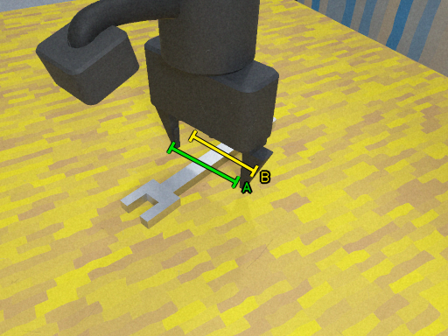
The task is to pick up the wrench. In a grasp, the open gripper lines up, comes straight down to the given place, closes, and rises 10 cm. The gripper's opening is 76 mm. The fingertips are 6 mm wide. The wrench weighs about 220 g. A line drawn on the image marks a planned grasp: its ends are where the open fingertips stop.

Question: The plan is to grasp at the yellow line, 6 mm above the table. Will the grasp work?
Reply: Yes
